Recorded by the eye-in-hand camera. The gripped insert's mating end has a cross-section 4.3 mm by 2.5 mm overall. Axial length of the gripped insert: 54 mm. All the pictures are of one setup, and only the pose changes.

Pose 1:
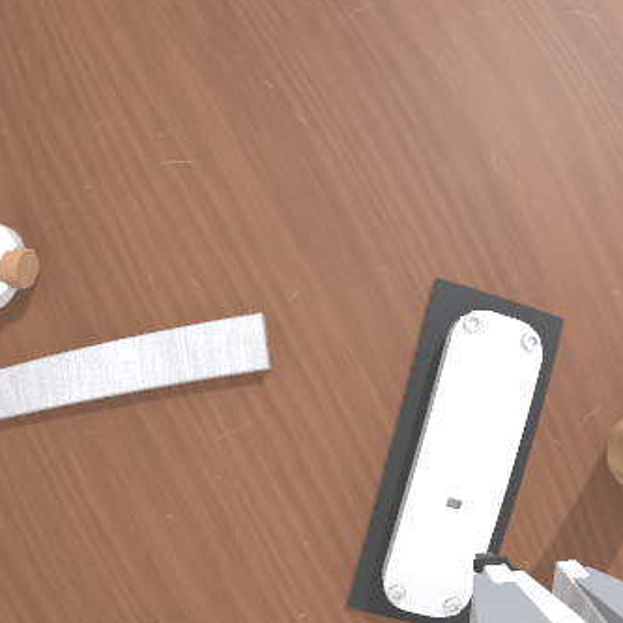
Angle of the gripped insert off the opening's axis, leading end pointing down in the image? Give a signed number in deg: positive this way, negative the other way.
1
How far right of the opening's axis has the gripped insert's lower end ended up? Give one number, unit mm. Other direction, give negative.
-0.9
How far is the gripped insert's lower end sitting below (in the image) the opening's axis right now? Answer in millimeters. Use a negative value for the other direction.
3.8

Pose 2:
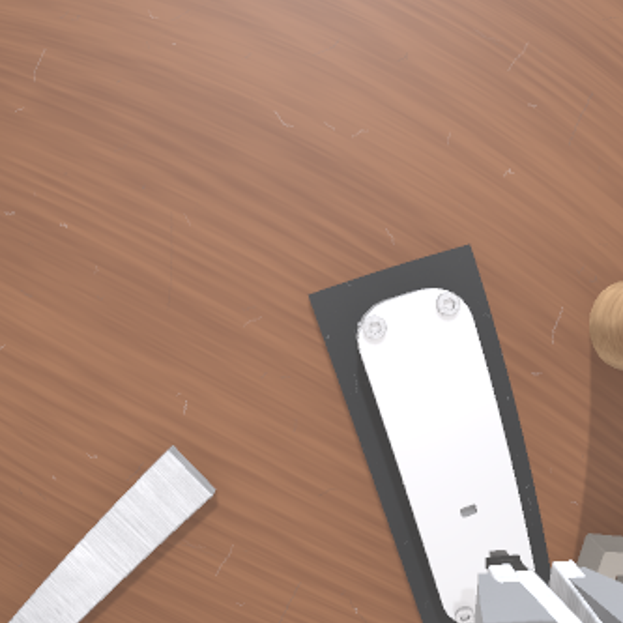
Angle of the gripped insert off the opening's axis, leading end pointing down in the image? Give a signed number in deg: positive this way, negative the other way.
10
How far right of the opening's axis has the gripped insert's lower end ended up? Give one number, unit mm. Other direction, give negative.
1.1
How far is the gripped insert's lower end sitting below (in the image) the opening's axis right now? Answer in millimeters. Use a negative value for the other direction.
0.9

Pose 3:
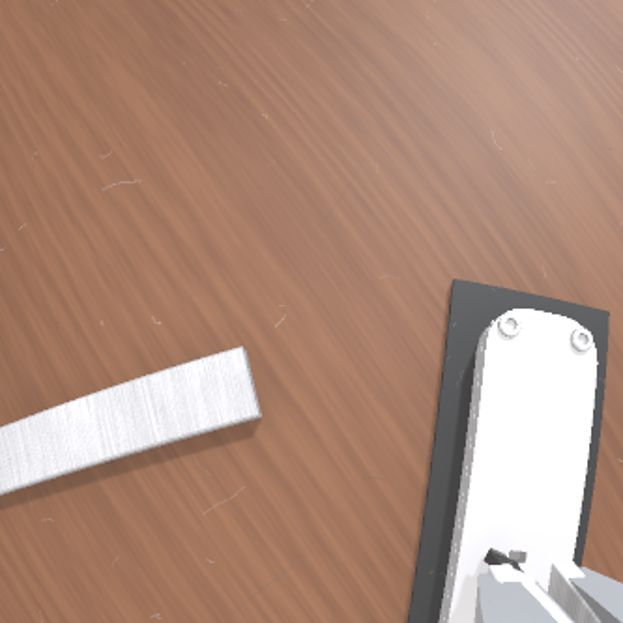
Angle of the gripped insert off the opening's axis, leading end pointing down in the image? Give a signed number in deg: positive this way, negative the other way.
-7
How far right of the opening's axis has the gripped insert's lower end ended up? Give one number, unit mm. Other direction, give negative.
-6.7
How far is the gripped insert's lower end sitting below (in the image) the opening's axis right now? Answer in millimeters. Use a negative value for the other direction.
-1.3

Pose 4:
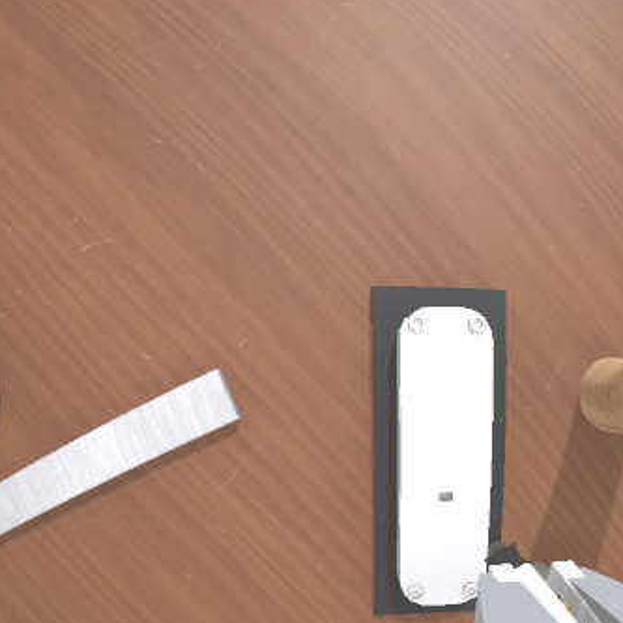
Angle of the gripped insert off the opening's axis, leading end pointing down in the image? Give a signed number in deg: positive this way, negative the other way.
-3
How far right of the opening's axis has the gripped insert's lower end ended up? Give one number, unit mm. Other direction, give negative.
2.3
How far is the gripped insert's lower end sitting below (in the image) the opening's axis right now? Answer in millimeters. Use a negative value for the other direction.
0.3
